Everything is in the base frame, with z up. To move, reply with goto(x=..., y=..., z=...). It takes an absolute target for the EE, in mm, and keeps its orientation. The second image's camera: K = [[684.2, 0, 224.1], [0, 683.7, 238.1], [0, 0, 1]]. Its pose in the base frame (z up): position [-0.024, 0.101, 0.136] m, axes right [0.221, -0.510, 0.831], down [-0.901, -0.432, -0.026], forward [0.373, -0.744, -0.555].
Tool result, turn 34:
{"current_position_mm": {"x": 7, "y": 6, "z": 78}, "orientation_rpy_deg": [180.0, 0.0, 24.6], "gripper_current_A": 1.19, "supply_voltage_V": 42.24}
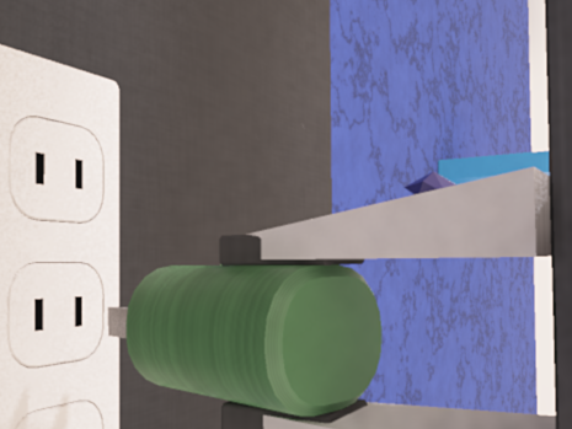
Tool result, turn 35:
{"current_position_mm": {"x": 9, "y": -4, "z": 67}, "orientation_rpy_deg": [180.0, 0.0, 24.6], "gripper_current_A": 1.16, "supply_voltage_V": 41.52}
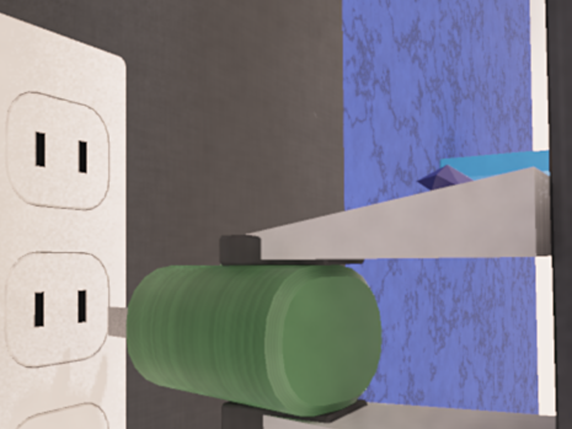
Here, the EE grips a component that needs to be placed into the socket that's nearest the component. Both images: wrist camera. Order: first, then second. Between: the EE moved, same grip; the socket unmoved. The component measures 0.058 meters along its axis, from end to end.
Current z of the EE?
67 mm
